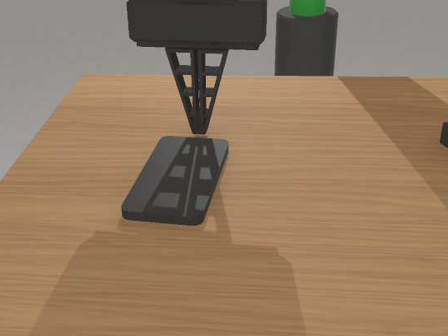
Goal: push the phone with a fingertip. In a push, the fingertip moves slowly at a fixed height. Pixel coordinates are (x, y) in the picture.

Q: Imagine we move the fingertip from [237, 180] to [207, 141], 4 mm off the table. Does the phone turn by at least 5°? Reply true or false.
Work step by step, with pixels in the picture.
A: In the picture, it goes mostly up.
The center of mass is at [179, 175].
The push's line passes right of the center of mass.
Pushing up, right of the center of mass, turns it counterclockwise.
Answer: true
